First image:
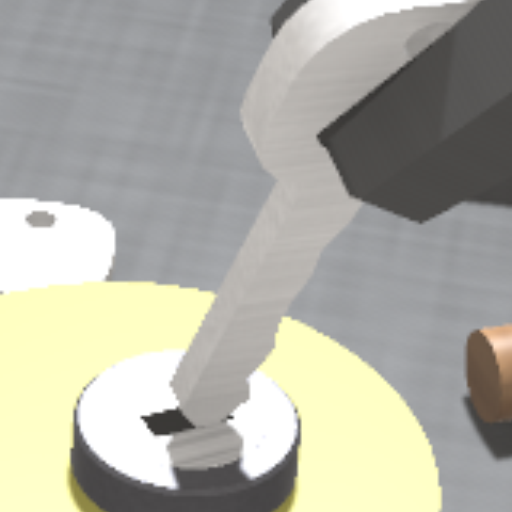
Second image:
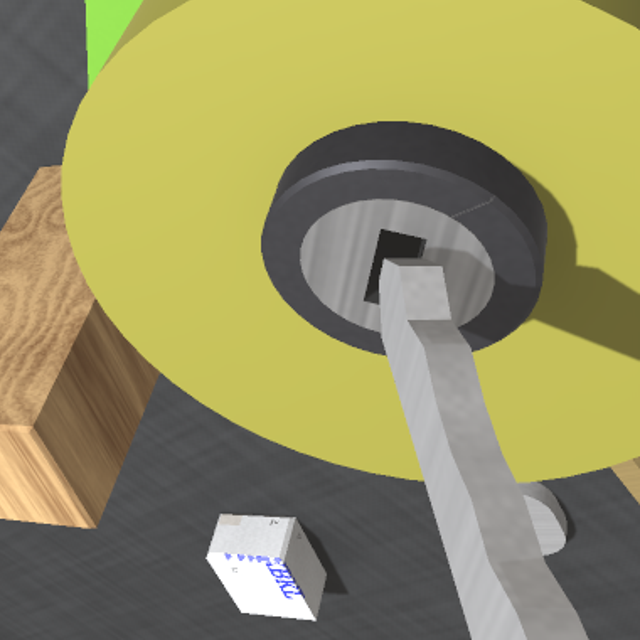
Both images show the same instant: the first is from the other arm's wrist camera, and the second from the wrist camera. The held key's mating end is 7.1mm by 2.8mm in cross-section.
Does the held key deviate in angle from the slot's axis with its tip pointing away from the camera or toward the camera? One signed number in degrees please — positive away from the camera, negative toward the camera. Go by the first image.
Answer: 15

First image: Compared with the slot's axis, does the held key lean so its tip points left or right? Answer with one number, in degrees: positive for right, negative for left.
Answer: -15

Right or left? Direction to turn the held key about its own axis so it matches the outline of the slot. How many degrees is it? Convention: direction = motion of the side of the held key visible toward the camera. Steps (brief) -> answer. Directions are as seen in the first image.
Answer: Across its tip, its midline runs from [195, 397] to [207, 425]
Matched to the slot, that would run from [195, 397] to [207, 425]
So it's rolled about 0°
Answer: 0°
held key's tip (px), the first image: [201, 411]
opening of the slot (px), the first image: [187, 417]
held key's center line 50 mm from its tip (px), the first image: [418, 20]
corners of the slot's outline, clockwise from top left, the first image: [139, 416], [219, 396], [235, 418], [155, 439]
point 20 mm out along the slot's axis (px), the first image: [203, 218]
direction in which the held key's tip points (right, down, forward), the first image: [-0.32, 0.67, 0.67]
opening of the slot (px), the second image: [394, 271]
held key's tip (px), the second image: [401, 270]
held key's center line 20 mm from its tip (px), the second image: [486, 516]
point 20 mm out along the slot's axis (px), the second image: [337, 516]
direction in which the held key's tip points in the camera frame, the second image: [0.00, -0.63, 0.78]
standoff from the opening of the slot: 0.7 mm
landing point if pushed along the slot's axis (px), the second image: [403, 262]
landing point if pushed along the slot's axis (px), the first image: [200, 418]

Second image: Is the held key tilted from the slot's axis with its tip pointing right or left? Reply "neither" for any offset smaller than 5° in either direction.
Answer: left

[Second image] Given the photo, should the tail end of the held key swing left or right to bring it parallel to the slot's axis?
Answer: left
